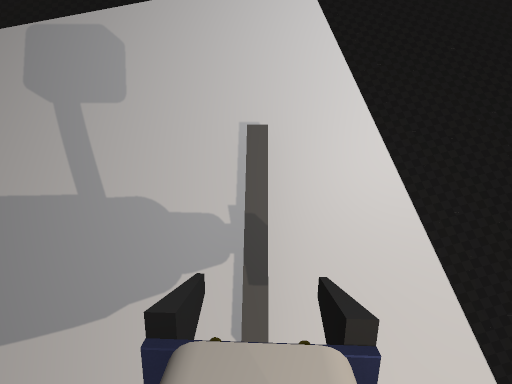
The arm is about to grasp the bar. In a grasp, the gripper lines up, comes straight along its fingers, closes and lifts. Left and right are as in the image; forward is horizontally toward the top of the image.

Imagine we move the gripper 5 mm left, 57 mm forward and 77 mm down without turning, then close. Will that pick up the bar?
Yes.

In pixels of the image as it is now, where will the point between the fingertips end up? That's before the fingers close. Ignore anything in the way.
(255, 224)

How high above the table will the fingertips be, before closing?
10 mm
